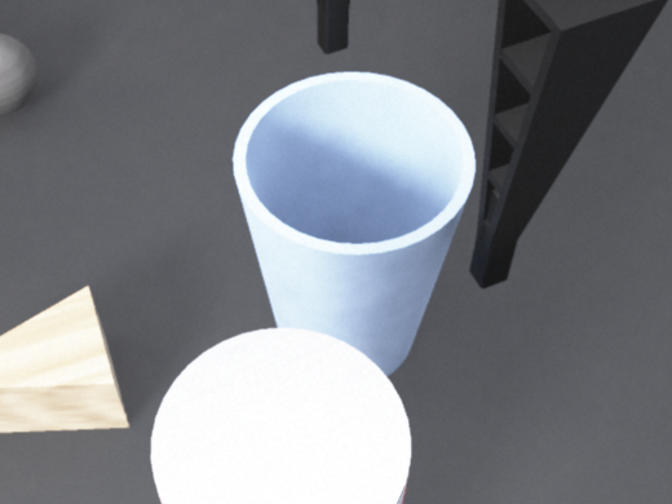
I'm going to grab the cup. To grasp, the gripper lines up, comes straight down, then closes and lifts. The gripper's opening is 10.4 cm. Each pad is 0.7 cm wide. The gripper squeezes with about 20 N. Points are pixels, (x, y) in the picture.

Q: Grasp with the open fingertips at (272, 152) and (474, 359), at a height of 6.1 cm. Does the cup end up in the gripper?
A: Yes
